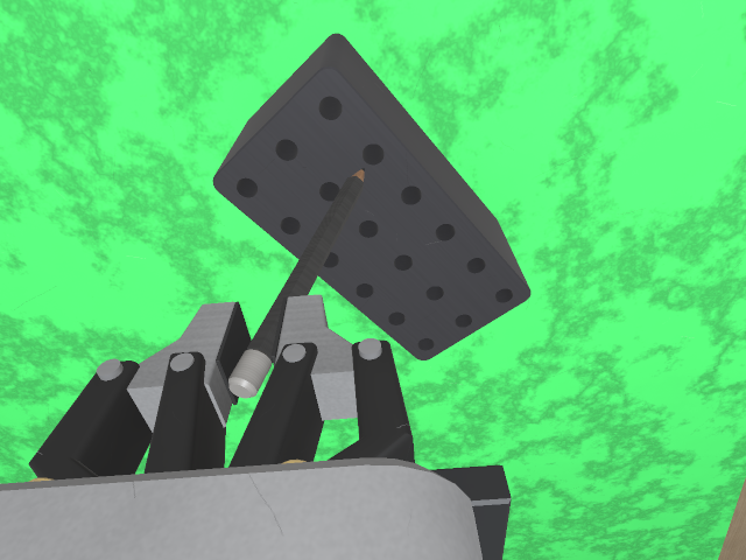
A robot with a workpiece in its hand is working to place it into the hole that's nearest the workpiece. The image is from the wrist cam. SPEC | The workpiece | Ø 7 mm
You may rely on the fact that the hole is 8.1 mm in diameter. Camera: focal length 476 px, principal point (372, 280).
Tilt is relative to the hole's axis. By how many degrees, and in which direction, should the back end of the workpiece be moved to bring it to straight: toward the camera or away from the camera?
6°, toward the camera

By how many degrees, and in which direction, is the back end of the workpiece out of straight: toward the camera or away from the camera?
6°, away from the camera

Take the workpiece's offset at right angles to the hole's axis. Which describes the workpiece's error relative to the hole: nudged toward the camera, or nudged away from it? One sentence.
It's nudged away from the camera.

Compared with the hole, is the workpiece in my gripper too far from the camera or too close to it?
It's too far from the camera.

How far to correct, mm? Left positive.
-3.6 mm

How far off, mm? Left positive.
3.6 mm
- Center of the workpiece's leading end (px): (363, 168)
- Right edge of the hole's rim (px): (384, 154)
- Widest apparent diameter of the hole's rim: 22 px
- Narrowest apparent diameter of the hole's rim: 21 px
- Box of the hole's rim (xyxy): [362, 143, 384, 164]
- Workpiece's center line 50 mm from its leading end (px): (316, 252)
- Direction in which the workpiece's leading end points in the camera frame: [0.26, -0.65, 0.71]
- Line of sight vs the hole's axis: 21°
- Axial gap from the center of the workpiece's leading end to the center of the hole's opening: 4.1 mm
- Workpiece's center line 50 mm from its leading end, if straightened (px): (364, 240)
